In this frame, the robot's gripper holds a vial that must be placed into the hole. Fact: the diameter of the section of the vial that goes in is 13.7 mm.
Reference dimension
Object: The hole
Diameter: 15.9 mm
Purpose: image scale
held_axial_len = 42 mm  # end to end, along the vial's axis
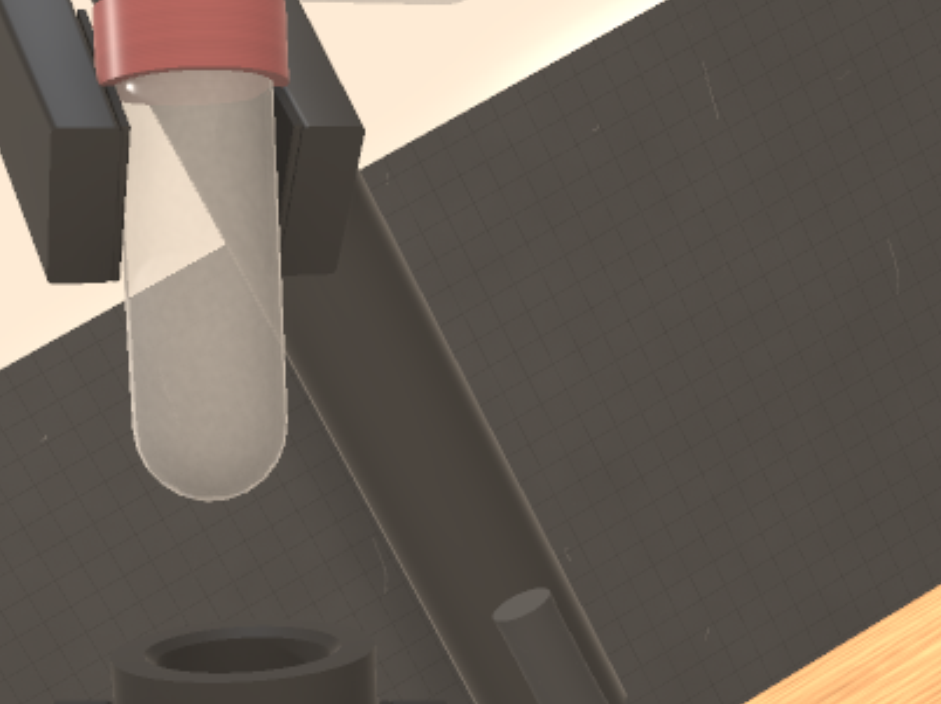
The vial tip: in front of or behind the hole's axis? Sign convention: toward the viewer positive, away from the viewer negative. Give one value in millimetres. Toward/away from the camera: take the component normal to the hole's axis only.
0

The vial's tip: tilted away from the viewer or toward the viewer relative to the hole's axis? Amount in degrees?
0 degrees

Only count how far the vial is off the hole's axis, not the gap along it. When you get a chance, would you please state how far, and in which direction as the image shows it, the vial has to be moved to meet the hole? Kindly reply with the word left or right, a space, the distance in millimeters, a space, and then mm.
right 2 mm

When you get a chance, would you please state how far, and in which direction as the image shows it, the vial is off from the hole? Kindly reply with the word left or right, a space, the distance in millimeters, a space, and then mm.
left 2 mm
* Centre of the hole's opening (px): [242, 647]
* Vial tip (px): [214, 499]
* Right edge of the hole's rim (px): [330, 642]
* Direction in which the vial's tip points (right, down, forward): [0.05, 0.99, 0.12]
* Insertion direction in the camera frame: [0.05, 0.99, 0.12]
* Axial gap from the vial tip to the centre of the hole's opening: 14 mm
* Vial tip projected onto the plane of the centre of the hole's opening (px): [222, 648]
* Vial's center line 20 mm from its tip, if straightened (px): [200, 271]
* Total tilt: 1 degree
